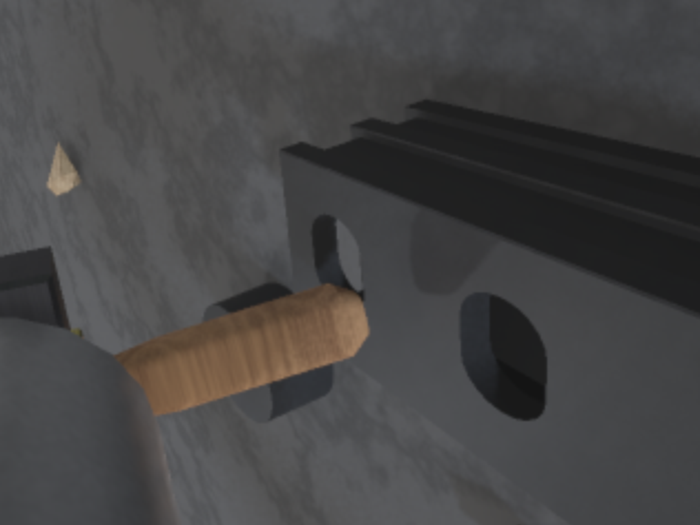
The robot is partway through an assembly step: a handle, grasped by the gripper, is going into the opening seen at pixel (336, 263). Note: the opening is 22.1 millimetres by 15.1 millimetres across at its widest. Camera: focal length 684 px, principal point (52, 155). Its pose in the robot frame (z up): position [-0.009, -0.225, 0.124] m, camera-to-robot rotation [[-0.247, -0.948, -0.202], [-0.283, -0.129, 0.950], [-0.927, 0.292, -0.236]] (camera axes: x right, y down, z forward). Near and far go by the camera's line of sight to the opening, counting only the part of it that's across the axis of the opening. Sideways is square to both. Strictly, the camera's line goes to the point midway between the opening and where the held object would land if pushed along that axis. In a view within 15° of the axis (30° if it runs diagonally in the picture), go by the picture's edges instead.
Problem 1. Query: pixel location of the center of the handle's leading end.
(360, 313)
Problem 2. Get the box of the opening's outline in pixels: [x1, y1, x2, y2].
[311, 214, 364, 311]
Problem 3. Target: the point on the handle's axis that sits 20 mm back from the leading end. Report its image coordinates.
(258, 345)
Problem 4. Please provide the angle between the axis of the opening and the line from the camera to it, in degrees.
58.3
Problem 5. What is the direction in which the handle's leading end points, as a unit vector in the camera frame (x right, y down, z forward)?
[0.96, -0.29, 0.02]
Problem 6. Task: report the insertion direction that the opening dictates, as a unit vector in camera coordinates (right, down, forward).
[0.93, -0.29, 0.24]
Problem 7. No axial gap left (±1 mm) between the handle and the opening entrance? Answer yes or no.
no
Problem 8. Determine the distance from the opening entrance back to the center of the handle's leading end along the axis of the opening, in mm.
8.0
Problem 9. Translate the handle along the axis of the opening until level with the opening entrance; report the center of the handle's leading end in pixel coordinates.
(394, 298)
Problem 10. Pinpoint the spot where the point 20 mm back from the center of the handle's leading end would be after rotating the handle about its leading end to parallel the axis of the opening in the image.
(268, 351)
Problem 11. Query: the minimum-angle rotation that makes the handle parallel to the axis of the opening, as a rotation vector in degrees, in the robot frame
[12, 2, 0]
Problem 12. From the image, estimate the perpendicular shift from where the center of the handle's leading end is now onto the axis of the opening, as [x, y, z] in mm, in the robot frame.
[2.6, 15.5, 0.0]
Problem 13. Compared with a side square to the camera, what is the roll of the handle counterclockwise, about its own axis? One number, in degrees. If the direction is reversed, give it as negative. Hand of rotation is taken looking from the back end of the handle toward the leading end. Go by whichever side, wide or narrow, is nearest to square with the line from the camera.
-27.7
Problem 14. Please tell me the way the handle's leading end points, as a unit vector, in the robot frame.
[0.04, -0.21, -0.98]
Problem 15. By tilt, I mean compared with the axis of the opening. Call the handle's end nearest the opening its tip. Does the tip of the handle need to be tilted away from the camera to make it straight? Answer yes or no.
yes
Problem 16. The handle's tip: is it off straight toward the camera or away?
Toward, by 11.6°.
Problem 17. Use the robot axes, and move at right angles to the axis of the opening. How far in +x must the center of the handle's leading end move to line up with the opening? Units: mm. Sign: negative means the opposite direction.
2.6
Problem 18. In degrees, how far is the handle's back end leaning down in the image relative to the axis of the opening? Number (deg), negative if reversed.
-4.6
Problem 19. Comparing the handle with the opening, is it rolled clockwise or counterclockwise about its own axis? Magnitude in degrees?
11.1 degrees counterclockwise
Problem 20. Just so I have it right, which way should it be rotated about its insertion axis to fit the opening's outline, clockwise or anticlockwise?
Clockwise
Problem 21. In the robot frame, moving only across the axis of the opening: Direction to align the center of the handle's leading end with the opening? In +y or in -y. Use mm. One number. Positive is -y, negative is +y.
-15.5
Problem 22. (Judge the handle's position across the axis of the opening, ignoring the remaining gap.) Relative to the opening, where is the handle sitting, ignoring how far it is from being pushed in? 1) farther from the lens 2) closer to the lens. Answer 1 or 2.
2
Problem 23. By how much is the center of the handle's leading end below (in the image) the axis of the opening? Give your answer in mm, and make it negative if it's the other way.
10.3
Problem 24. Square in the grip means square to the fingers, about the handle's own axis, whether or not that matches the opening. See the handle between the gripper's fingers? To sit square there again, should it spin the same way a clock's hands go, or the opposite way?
It should spin the same way as a clock's hands, by 10.8°.
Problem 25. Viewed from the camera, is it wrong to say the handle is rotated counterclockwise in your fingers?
No
